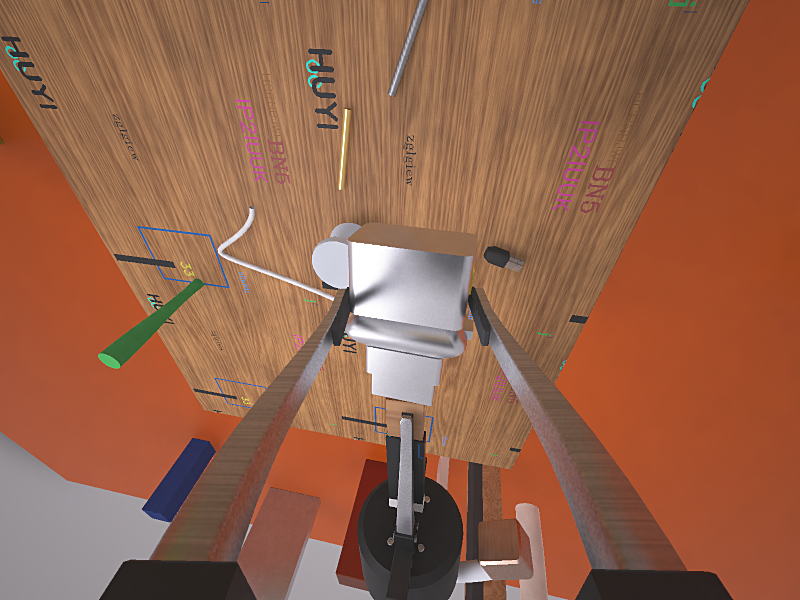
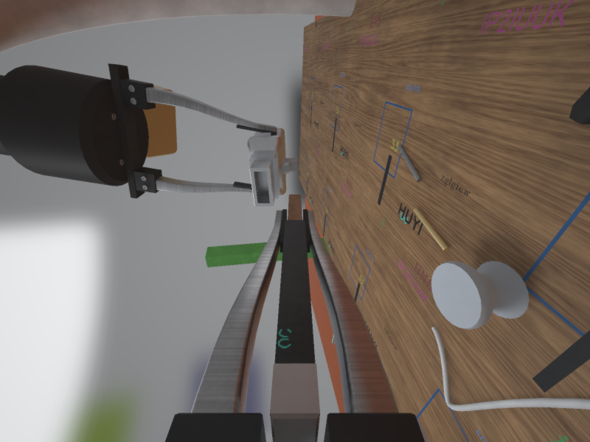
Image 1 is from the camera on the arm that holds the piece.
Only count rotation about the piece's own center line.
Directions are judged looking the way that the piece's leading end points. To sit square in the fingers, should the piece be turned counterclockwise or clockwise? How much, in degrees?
counterclockwise, 12°
